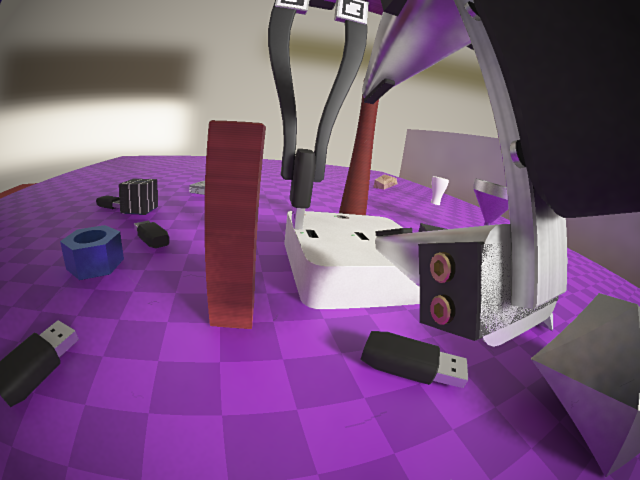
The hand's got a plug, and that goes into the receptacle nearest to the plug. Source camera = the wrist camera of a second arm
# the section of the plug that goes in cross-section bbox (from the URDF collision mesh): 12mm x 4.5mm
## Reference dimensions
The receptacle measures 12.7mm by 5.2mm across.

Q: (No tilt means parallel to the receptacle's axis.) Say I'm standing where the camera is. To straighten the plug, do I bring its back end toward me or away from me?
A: Away
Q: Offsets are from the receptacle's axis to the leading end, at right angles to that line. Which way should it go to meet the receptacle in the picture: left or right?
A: Right
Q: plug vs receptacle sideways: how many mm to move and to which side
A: 8.5 mm, right
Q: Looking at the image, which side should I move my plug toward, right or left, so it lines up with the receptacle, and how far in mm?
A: Right, 8.5 mm
